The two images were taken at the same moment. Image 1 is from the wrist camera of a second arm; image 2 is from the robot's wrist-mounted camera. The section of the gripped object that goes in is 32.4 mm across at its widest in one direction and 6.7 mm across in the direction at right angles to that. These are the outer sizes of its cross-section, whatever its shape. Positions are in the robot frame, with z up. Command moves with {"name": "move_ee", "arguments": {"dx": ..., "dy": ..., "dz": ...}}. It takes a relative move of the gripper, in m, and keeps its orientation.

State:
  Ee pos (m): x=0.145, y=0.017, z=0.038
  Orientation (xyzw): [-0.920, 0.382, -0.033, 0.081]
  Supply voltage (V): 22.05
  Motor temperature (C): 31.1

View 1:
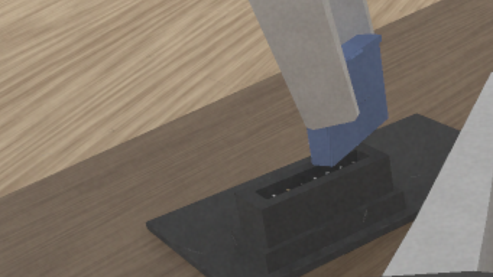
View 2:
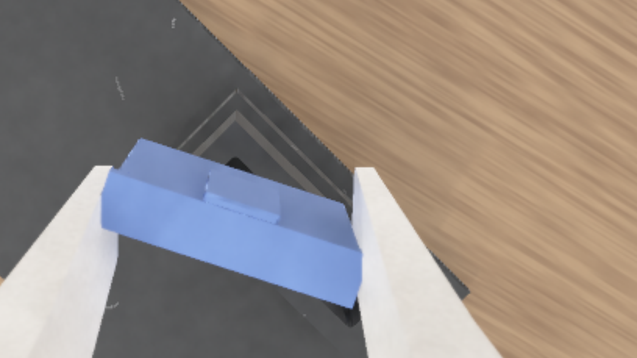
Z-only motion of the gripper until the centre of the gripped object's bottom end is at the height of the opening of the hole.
{"name": "move_ee", "arguments": {"dx": 0.000, "dy": 0.000, "dz": -0.005}}
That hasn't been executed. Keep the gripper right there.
{"name": "move_ee", "arguments": {"dx": 0.000, "dy": 0.000, "dz": 0.000}}
